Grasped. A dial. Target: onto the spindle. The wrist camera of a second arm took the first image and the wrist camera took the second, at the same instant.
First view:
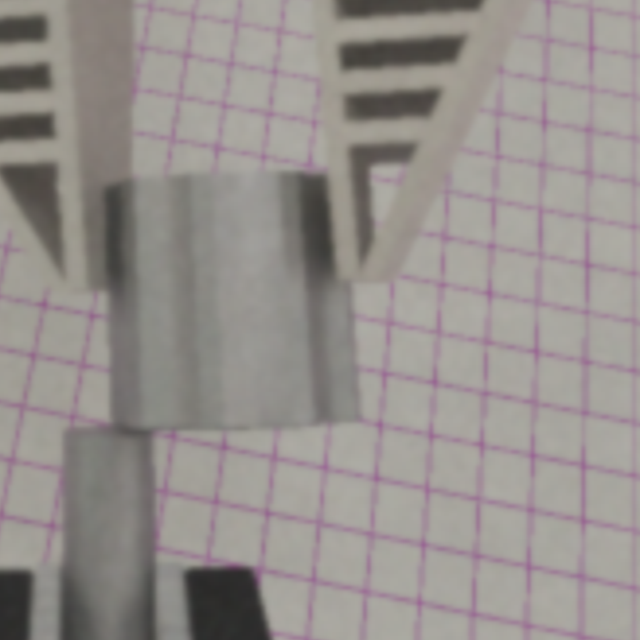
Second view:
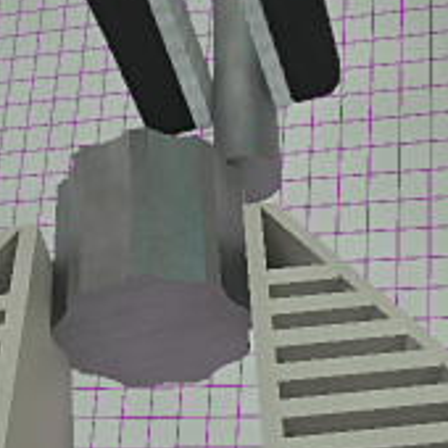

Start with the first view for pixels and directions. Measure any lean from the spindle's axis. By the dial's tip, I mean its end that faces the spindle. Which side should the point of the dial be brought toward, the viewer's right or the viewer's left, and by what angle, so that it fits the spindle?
The viewer's left, 2°

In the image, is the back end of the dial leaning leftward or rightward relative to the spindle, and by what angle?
Leftward, 2°

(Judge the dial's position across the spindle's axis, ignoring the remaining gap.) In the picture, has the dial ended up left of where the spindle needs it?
No

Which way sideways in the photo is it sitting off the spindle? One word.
right

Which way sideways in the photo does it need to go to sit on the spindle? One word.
left

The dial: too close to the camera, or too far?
Too close

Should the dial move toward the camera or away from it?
away

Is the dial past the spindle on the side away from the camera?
No

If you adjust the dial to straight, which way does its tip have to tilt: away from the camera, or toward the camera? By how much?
Away from the camera, 3 degrees
